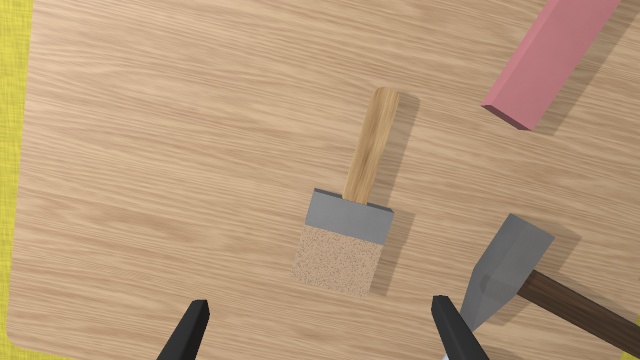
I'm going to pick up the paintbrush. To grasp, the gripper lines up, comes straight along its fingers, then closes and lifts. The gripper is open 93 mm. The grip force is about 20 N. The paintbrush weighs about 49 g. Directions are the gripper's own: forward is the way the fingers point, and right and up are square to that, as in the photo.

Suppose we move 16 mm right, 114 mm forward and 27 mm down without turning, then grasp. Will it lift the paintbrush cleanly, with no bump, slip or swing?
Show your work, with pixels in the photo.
Open fingertips: (277, 217) and (402, 215)
Their height above the table: 9 mm
Way in: clear.
The fingers overlap it by 5 mm from their tips.
Width at the pads: 65 mm
Once gripped, the pads press on it head-on.
Weight: about 49 g
Center of mass: (349, 213)
The pads can hold that.
Answer: Yes
